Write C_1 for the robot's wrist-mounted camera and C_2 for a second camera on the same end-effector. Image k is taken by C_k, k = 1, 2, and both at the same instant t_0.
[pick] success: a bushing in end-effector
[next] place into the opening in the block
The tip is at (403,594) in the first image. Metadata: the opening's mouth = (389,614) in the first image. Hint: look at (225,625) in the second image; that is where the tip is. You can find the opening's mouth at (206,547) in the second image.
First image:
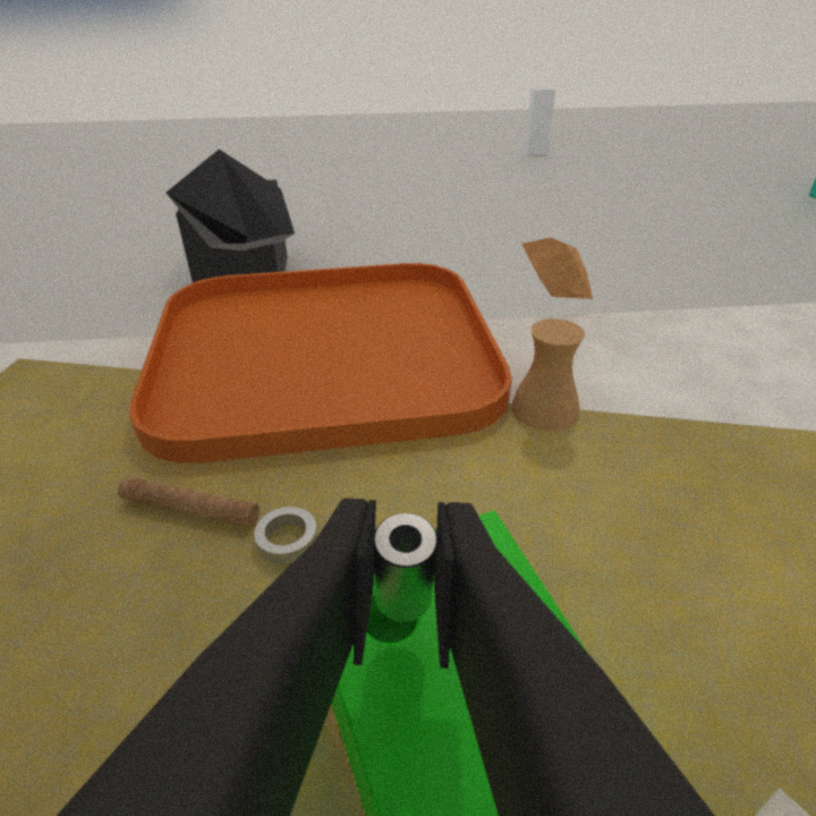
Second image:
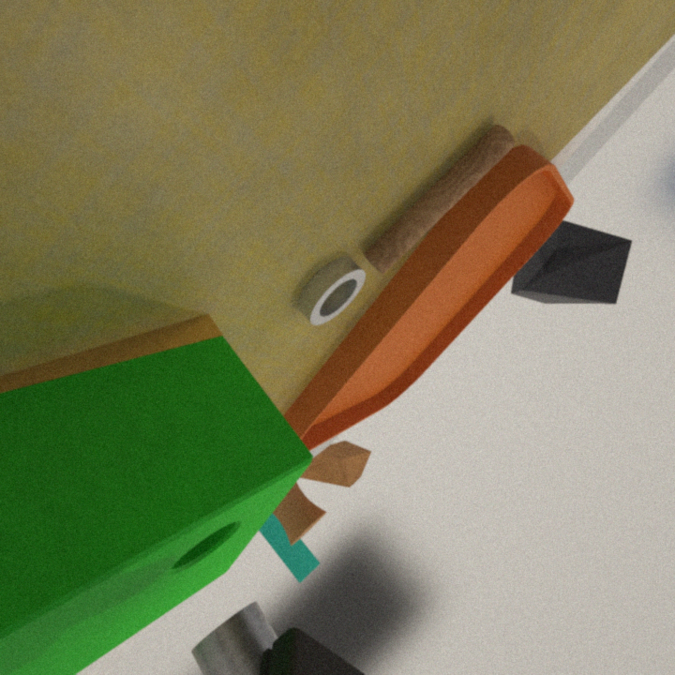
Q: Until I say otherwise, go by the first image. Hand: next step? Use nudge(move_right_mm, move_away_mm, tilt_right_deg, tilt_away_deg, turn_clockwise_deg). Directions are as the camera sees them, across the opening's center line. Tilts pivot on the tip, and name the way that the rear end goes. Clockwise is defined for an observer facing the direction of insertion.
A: nudge(-3.2, 2.5, 0, 2, 0)
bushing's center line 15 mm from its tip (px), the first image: (404,559)
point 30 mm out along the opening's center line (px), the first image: (390,543)
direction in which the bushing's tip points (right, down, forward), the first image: [-0.02, 0.72, 0.69]
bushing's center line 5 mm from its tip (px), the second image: (239,651)
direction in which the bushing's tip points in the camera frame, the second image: [-0.59, -0.71, 0.38]
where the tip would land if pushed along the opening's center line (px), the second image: (187,561)
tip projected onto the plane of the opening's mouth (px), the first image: (402,624)
